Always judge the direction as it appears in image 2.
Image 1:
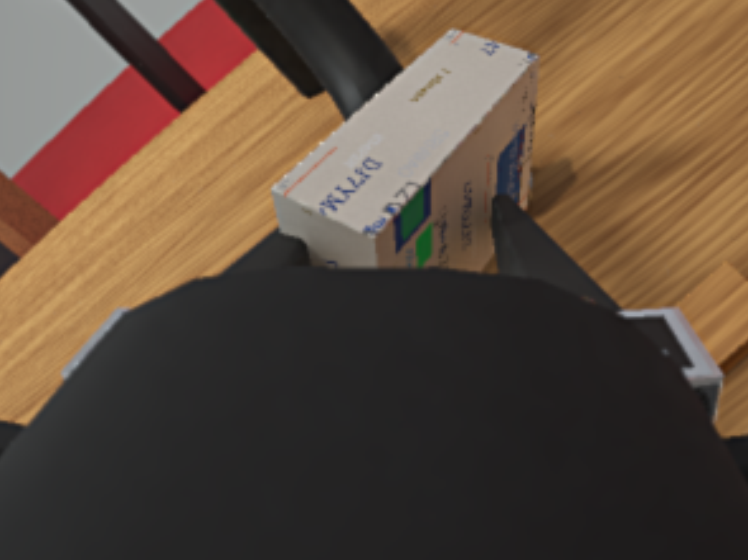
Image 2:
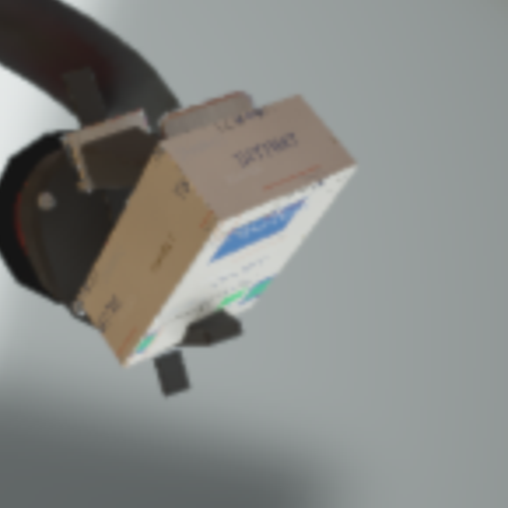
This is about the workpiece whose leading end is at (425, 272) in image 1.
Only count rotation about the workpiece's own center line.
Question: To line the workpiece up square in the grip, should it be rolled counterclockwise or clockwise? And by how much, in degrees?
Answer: clockwise, 31.8°
